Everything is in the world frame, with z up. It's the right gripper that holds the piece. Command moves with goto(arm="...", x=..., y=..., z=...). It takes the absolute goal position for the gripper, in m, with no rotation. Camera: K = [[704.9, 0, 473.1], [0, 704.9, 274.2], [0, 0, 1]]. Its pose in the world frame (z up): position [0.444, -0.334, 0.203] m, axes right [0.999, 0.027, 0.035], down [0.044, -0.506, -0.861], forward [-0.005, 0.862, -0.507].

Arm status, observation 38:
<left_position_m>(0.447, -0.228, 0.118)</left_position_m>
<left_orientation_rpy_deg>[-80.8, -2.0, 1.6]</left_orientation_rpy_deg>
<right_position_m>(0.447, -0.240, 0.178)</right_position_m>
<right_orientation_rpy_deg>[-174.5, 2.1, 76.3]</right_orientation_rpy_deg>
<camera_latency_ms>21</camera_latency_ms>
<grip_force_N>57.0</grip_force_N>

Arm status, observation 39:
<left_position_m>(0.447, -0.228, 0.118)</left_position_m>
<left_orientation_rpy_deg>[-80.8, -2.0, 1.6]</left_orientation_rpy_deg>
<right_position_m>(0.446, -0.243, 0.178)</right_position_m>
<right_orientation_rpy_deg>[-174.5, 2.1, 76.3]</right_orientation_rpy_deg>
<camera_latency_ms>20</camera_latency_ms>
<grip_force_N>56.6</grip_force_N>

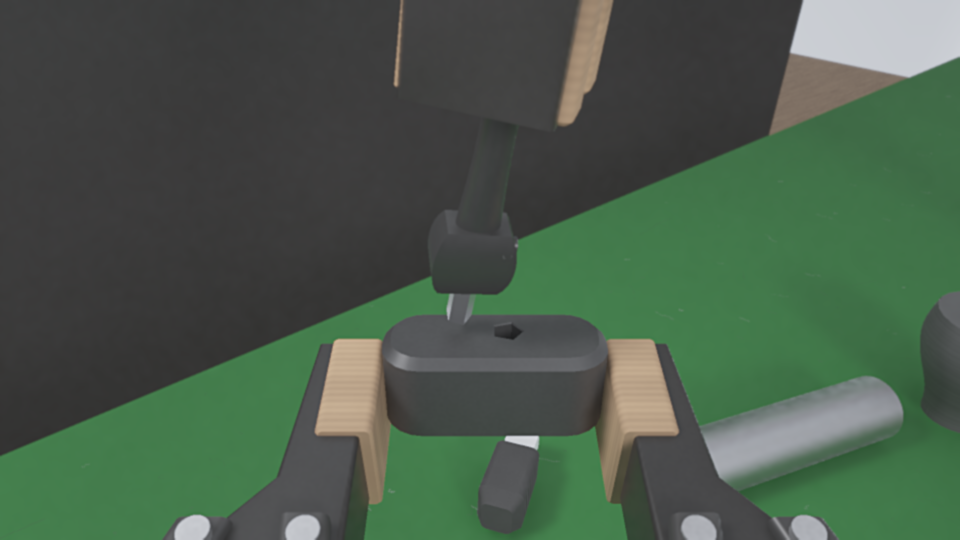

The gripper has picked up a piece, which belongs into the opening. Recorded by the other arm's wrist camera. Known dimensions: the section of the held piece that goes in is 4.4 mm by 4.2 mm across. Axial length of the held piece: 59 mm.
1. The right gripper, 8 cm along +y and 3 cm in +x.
goto(arm="right", x=0.476, y=-0.163, z=0.178)
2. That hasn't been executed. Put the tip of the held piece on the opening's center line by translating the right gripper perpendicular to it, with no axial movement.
goto(arm="right", x=0.455, y=-0.243, z=0.178)
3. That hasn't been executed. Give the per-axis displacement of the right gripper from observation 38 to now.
(-0.001, -0.003, 0.000)
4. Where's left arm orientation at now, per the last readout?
[-80.8, -2.0, 1.6]
